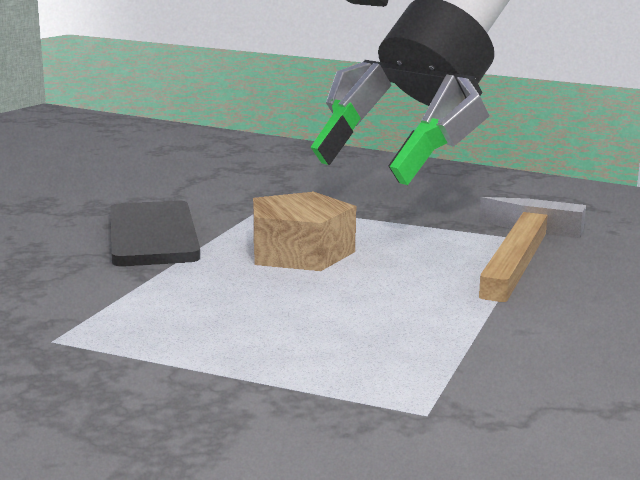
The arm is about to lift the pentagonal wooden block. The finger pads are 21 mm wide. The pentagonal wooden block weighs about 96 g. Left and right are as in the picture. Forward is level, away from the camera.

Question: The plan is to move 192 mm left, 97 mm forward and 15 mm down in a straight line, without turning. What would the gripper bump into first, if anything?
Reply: Nothing
